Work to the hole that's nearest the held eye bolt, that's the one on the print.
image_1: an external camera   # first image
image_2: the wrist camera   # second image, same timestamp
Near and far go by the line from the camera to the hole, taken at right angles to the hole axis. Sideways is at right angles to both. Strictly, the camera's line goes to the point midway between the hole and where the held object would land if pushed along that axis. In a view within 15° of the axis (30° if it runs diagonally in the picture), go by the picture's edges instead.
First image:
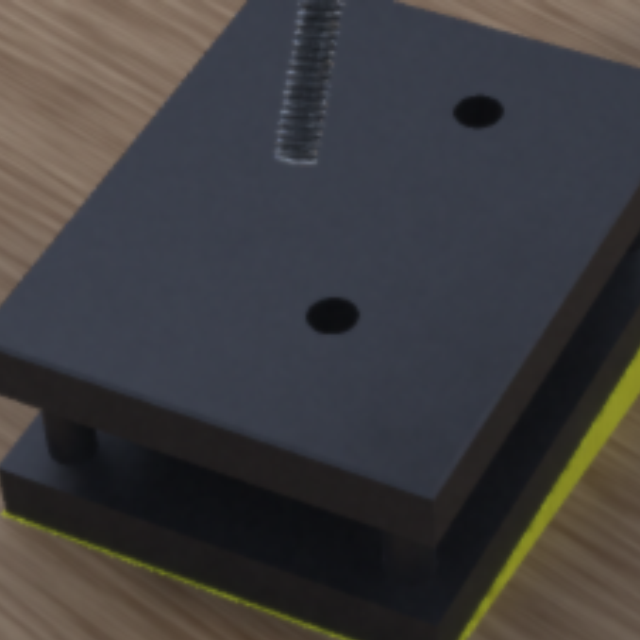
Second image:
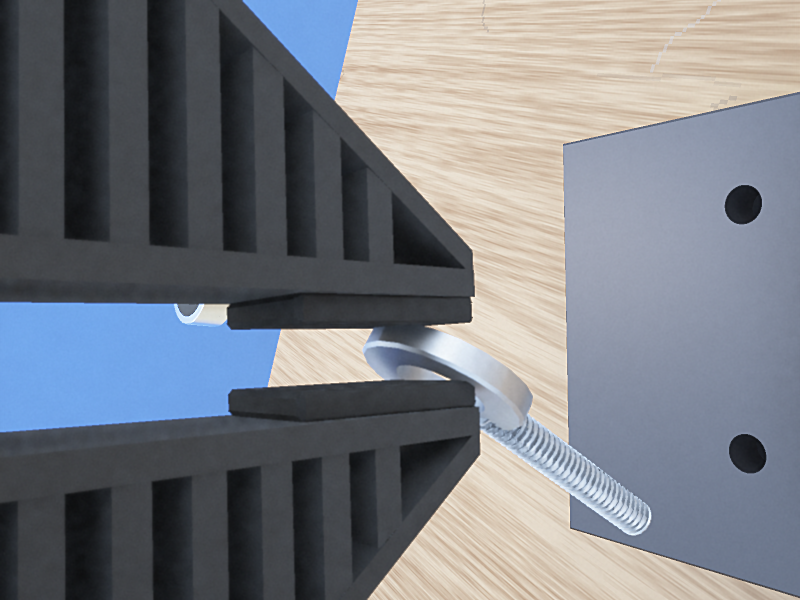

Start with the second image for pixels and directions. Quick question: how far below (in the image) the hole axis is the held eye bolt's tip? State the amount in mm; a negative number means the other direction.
4
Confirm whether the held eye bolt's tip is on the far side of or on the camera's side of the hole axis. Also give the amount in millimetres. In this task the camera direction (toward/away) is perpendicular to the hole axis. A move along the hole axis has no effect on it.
2 mm to the far side
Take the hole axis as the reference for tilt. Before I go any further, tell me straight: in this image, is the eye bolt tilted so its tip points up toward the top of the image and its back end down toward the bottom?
No
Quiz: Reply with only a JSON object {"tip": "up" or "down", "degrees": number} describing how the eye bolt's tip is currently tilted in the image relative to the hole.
{"tip": "down", "degrees": 33}
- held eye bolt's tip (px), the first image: (295, 161)
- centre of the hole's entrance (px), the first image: (332, 315)
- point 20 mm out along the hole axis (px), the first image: (321, 149)
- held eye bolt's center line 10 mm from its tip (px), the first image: (314, 43)
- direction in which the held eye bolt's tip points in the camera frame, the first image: [-0.15, 0.93, 0.33]
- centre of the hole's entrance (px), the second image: (747, 453)
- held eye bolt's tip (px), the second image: (636, 518)
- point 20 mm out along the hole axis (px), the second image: (648, 479)
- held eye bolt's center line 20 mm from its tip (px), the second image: (518, 431)
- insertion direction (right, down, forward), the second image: [0.81, -0.02, 0.59]
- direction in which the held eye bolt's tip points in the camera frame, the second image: [0.71, 0.55, 0.44]
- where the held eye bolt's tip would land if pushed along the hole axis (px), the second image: (745, 485)
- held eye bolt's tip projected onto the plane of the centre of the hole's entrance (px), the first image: (309, 343)
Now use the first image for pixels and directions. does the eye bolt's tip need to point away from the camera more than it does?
yes
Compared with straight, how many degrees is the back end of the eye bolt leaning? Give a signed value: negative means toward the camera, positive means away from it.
+32°
